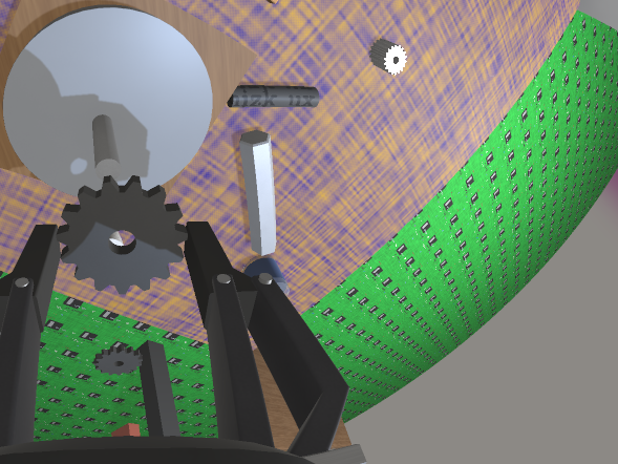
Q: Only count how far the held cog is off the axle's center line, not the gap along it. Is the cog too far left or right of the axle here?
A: right
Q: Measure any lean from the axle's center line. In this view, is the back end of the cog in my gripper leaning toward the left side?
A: Yes
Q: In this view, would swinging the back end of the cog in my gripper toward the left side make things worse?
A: Yes
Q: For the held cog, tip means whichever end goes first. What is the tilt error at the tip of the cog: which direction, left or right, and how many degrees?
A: Right, 4°
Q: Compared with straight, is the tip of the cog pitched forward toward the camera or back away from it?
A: The tip is pitched back away from the camera.
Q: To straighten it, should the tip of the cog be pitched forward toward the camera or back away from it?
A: The tip should be pitched forward toward the camera.
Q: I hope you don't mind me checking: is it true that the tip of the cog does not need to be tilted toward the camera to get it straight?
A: No
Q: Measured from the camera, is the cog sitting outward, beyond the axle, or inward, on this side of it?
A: Outward
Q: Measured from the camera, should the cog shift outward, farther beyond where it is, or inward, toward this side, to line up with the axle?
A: Inward
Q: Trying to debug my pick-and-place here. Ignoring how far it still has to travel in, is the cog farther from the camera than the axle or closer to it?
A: Farther
